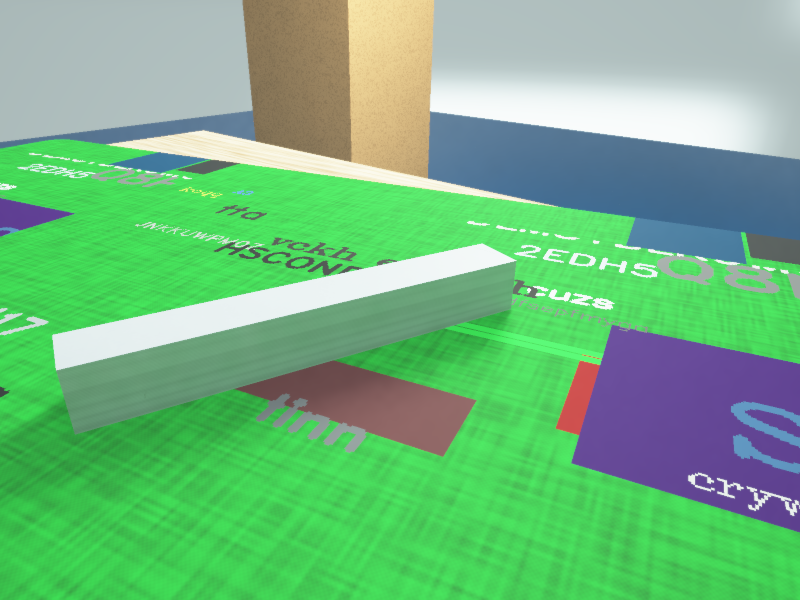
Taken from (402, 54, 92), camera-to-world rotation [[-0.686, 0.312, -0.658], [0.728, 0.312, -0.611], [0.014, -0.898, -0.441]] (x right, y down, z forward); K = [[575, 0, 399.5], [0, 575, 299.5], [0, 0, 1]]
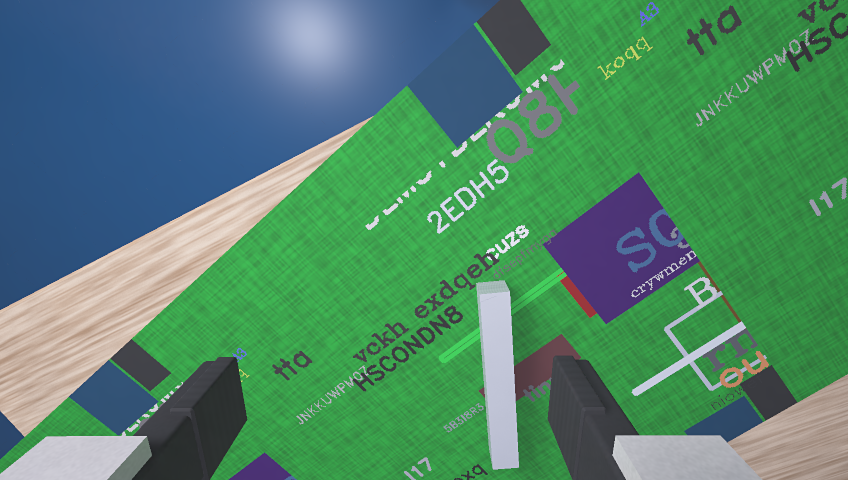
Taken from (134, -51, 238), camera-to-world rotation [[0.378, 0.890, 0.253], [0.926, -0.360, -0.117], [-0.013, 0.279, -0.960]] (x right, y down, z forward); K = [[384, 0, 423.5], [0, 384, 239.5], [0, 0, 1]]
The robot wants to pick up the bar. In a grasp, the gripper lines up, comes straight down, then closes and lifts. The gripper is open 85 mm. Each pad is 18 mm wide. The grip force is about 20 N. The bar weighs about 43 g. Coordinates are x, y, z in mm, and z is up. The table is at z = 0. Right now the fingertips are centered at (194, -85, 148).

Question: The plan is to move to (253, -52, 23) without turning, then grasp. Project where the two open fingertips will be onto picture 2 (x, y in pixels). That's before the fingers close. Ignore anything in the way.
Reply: (431, 316) and (569, 315)

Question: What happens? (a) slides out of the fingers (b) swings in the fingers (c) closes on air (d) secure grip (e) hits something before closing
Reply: c

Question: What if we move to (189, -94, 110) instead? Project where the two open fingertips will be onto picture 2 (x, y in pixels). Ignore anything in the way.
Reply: (262, 318) and (491, 317)

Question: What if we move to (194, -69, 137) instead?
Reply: (306, 349) and (592, 347)
